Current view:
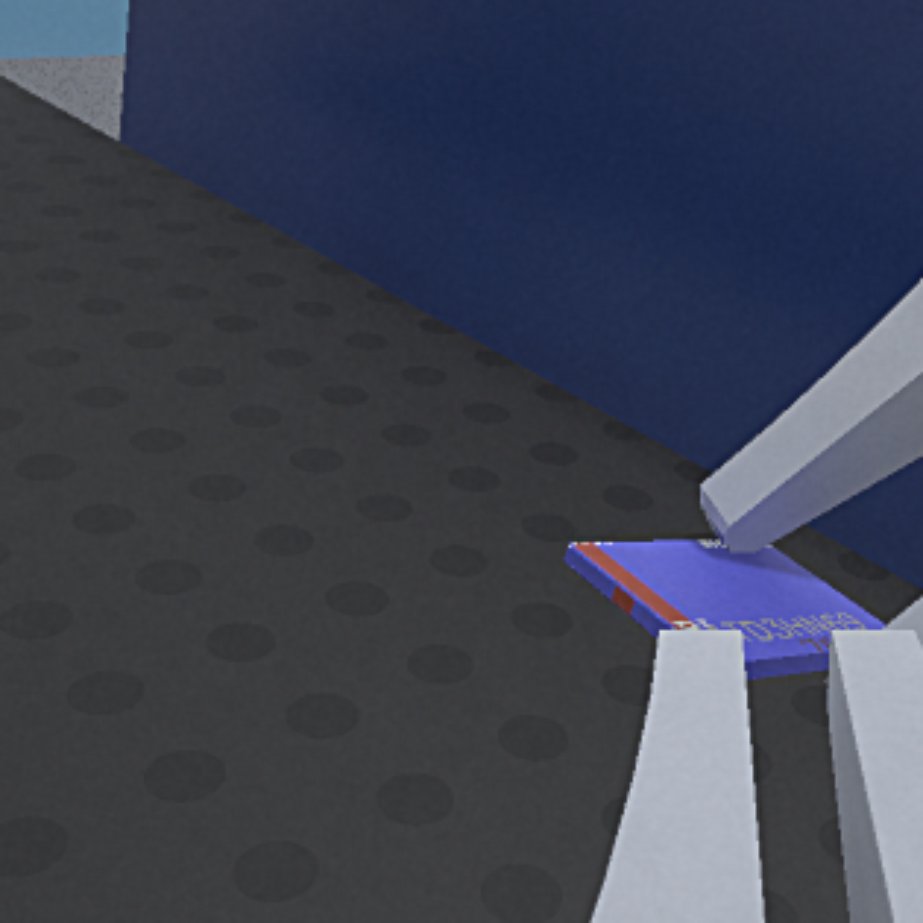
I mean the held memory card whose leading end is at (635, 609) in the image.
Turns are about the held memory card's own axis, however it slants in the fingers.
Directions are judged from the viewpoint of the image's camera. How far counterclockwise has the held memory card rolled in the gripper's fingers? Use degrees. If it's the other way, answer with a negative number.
18.9
